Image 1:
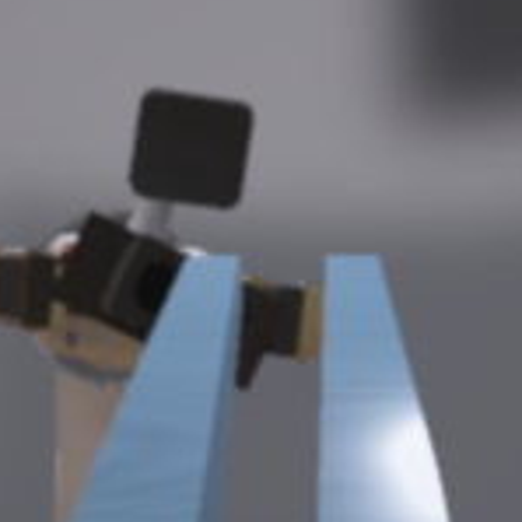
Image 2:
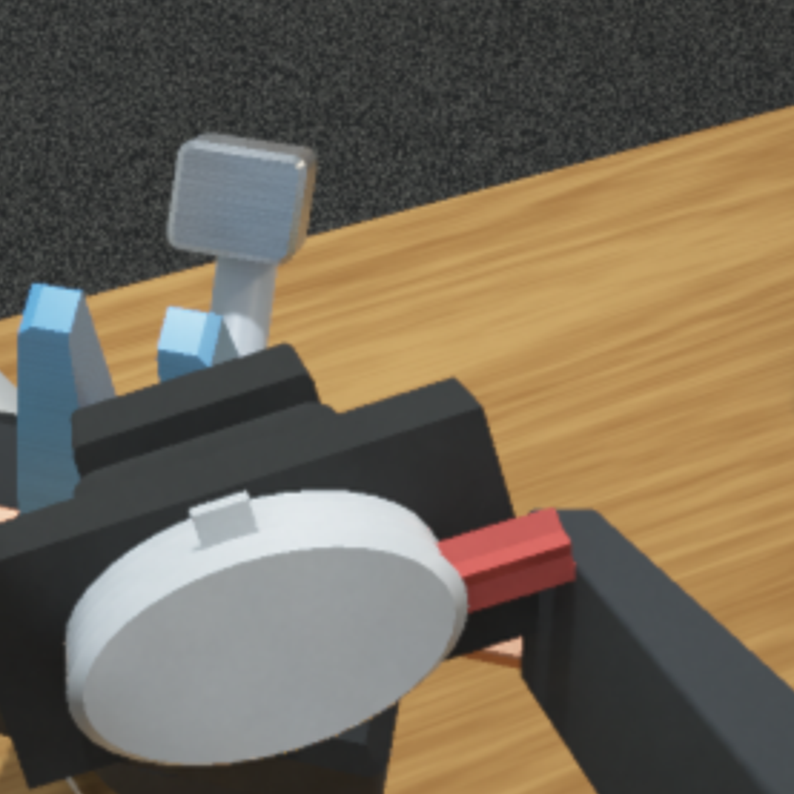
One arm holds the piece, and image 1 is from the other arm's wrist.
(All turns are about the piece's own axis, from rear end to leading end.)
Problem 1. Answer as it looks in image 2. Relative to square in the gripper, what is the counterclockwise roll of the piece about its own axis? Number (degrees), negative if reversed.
18
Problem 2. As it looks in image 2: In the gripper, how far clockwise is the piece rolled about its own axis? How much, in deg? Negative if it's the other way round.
-18
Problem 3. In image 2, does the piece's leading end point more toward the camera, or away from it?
away
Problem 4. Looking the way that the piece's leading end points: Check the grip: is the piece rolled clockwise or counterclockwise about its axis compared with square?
counterclockwise
